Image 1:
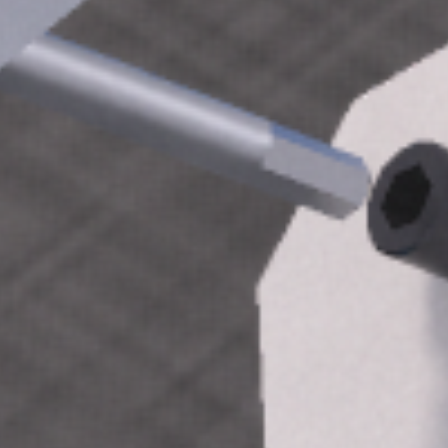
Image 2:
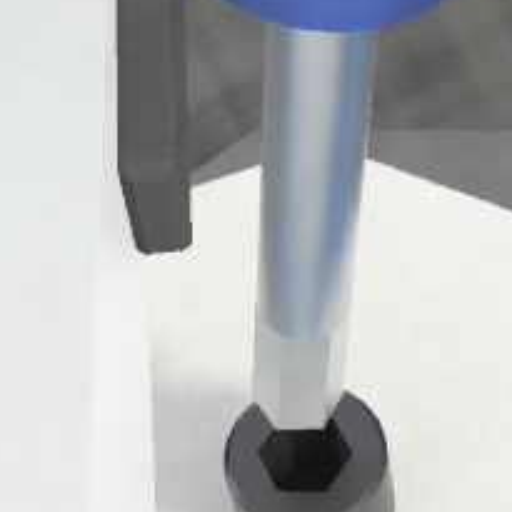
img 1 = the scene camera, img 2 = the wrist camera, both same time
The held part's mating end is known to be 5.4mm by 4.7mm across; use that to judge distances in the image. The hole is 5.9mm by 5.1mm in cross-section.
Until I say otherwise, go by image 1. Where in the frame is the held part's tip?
(354, 190)

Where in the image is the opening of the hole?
(406, 197)

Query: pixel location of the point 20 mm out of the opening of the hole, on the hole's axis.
(222, 119)

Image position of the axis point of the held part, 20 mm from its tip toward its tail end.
(145, 109)

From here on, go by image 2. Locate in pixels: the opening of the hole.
(304, 453)

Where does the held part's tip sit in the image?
(297, 397)

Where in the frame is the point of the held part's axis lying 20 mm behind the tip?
(311, 189)

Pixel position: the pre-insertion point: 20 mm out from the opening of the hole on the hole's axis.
(268, 282)

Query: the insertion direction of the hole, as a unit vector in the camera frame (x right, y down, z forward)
[0.08, 0.60, 0.79]

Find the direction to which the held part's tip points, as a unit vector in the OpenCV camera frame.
[-0.05, 0.67, 0.74]

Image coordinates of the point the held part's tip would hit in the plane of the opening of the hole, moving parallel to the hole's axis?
(305, 434)

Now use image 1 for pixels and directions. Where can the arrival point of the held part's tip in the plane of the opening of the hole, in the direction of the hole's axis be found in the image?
(397, 208)

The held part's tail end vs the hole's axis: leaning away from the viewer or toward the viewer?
Away

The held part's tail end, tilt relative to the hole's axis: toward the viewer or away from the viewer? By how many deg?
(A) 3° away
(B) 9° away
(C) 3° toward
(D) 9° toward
B

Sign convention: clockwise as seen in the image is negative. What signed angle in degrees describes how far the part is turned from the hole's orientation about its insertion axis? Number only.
9

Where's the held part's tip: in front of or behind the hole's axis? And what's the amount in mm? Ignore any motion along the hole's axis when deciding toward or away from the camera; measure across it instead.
0.5 mm behind

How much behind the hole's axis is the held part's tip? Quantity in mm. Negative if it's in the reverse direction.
0.5

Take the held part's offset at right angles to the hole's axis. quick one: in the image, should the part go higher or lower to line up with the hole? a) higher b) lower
a

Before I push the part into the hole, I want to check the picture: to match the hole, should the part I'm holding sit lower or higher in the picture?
higher

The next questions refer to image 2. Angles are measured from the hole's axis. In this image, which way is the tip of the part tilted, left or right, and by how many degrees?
Left, 8 degrees

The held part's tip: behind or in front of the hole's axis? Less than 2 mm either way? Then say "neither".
neither

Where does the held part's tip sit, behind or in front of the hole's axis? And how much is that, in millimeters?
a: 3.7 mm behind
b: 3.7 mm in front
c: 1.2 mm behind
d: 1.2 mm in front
c
